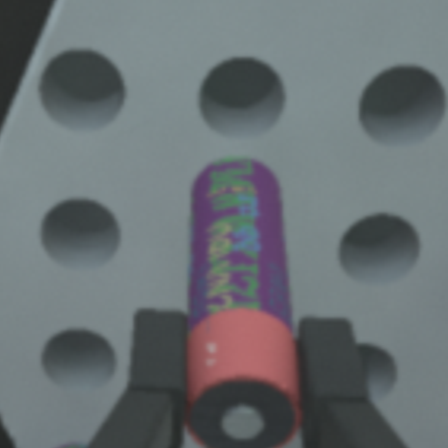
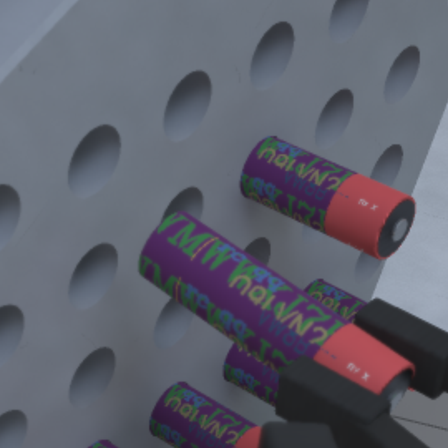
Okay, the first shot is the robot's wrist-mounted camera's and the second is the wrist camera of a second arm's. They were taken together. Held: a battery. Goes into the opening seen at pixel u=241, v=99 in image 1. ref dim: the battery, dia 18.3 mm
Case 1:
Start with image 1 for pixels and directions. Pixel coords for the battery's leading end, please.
[235, 194]
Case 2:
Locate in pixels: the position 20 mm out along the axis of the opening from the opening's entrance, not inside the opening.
[246, 131]
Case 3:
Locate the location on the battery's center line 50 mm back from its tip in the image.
[240, 356]
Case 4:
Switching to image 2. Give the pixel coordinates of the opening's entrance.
[94, 161]
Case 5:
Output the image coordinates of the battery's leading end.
[163, 243]
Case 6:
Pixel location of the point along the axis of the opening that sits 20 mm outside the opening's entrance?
[158, 192]
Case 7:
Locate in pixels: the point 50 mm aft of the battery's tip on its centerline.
[332, 361]
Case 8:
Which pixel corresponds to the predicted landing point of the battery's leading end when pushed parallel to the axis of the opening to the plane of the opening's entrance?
[90, 206]
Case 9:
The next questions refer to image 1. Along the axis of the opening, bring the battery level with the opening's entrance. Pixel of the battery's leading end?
[231, 152]
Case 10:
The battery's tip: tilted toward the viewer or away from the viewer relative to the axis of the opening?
Toward
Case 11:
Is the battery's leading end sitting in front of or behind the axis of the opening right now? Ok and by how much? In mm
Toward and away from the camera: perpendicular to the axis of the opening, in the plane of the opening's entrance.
Behind, 11.9 mm
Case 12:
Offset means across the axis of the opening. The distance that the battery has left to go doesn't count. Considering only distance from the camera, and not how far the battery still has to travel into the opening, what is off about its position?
It is too far from the camera
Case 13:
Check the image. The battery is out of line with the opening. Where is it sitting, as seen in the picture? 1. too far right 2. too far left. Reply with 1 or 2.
2
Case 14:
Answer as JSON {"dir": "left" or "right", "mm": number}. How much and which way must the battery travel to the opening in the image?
{"dir": "right", "mm": 3.4}
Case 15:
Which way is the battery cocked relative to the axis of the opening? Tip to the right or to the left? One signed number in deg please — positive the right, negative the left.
2
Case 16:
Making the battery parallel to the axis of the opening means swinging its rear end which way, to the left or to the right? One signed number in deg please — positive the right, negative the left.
2
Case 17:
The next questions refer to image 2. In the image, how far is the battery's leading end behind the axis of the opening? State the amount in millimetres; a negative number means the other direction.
7.3
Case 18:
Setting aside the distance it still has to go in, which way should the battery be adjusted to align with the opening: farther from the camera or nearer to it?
Nearer
